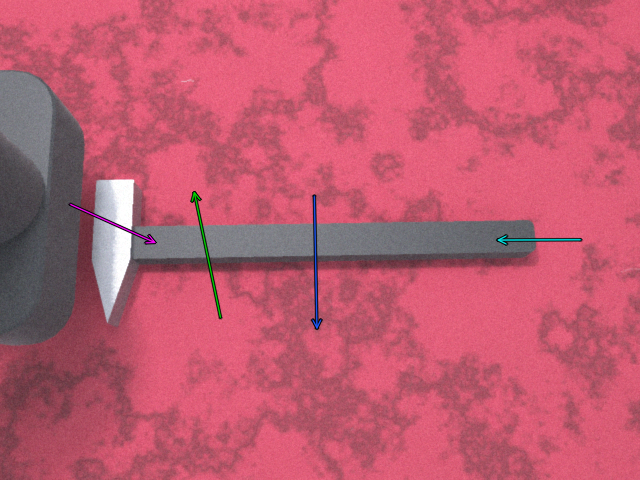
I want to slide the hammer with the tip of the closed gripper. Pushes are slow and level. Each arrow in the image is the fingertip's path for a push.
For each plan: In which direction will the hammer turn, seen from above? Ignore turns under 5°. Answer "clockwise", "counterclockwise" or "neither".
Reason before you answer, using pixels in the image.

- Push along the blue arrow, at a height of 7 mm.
Center of mass: [151, 240]
Path: [314, 195] to [316, 327]
Looking along the push, its line passes 101 mm left of the center of mass.
Pushing on the left turns it clockwise.
Answer: clockwise
